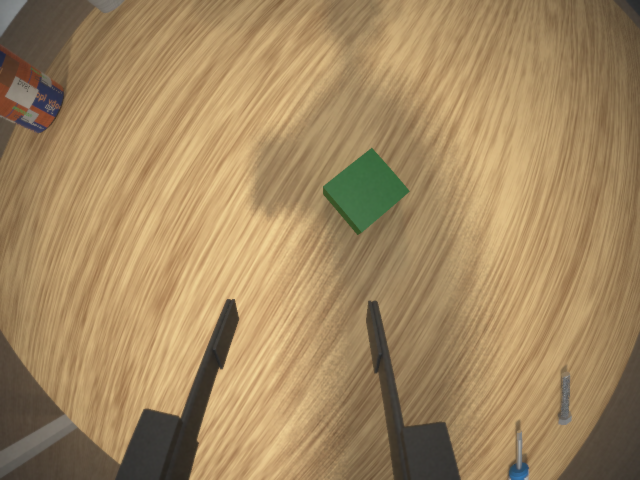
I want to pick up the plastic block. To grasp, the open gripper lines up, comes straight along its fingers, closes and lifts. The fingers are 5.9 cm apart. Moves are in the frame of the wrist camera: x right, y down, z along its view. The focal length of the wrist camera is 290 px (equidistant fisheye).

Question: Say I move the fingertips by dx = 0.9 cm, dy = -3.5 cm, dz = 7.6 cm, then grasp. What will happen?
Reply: A finger hits the plastic block on the way in.
